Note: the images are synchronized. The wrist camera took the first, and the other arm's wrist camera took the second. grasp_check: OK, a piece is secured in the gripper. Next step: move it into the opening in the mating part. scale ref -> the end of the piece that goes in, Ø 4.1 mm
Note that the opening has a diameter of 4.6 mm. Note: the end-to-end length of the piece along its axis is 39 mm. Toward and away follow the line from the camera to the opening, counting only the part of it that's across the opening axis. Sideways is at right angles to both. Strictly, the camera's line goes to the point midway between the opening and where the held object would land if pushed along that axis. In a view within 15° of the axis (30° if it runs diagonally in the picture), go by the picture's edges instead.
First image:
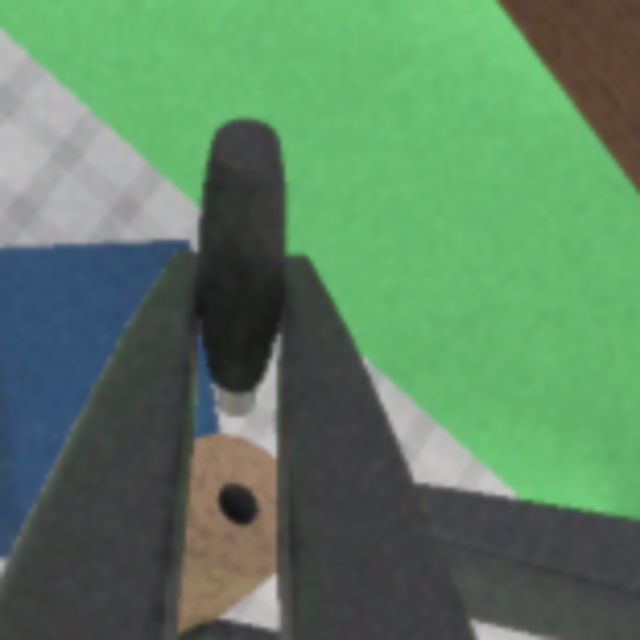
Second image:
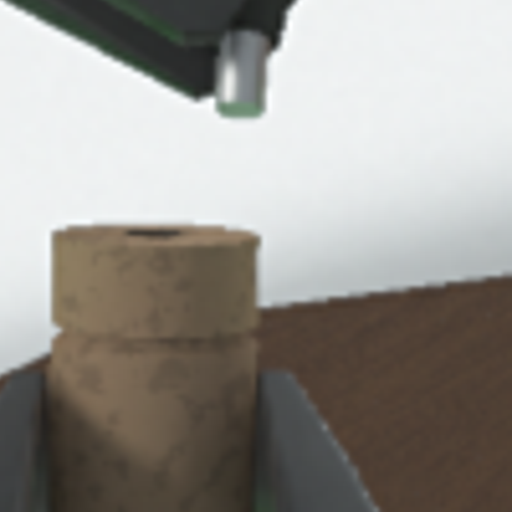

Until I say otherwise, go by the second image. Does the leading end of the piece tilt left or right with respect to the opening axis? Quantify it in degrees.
4 deg left

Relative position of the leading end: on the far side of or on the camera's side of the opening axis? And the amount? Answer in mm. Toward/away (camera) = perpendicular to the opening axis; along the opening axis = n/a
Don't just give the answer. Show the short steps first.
The second image: leading end at (240, 111), opening at (155, 233)
The first image: leading end at (236, 401), opening at (238, 504)
Let g be the gap along the axis, d the offset away from the second image's camera, and s the offset to the right in the second image
s ≈ 6.4 mm
In the second image it looks 9.7 mm out along the axis: 0.99 g + 0.11 d = 9.7
In the first image it looks -7.9 mm across the axis (down is positive): -0.7 d - 0.72 s = -7.9
Solving: g = 9.3 mm, d = 4.7 mm
Final answer: 4.7 mm to the far side

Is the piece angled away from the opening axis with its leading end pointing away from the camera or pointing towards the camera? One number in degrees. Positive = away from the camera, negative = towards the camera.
-27

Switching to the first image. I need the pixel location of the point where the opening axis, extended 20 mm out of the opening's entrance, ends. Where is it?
(336, 418)

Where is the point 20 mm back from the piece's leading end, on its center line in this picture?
(240, 283)

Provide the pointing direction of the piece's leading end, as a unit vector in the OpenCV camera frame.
[-0.04, 0.62, 0.78]

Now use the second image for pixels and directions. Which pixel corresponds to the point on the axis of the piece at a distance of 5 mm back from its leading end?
(244, 53)

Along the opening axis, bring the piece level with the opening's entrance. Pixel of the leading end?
(237, 228)

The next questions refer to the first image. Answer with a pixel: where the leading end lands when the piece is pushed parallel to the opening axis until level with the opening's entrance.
(195, 441)
